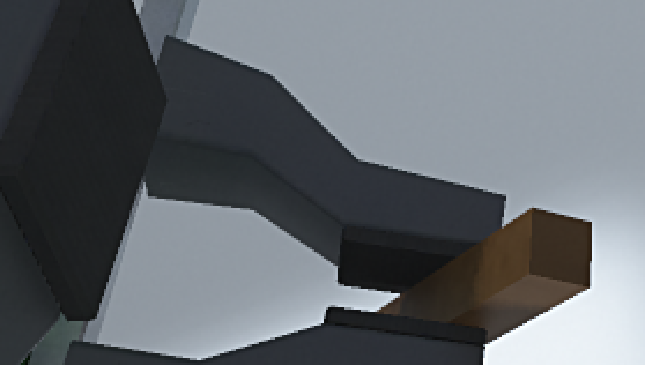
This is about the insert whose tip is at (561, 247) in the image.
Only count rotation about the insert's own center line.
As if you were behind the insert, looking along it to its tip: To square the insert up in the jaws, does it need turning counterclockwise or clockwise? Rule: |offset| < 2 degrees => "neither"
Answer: Counterclockwise
